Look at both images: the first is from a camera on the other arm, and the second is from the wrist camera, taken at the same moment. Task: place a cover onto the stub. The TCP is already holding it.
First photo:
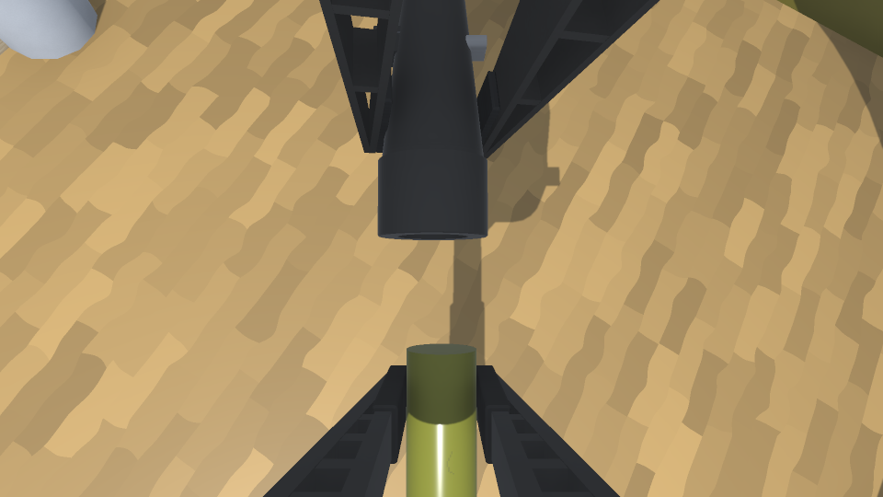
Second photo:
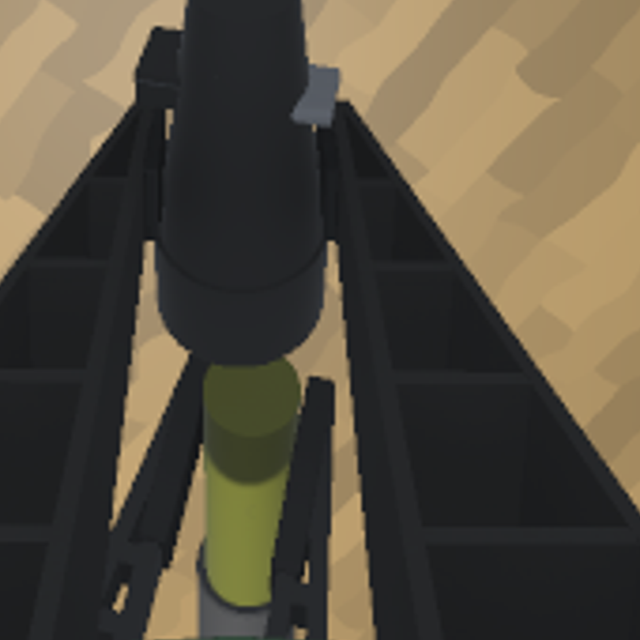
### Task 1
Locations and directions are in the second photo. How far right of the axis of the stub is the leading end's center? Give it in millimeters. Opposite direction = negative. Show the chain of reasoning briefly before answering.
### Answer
Leading end at (240, 292), stub at (252, 389)
Gap along the axis ≈ 28.7 mm
Pushed straight on, it lands at (239, 390)
Its miss has a component of 12.7 px left
Scale that way ≈ 5.49 px/mm
Offset = 12.7 / 5.49 = 2.3 mm
=> -2.3
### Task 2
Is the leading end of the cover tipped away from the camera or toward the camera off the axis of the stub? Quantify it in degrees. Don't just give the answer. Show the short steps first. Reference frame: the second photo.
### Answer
If it were straight, the cover would be seen about 36° from end-on
It's seen about 36° from end-on
Its back end leans 36 - 36 = 0°
=> 0°
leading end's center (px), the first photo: (432, 236)
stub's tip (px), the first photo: (441, 348)
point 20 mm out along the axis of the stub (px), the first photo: (441, 270)
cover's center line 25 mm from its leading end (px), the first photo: (433, 140)
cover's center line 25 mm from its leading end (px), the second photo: (241, 193)
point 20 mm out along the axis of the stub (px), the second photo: (253, 322)
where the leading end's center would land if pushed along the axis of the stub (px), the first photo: (432, 349)
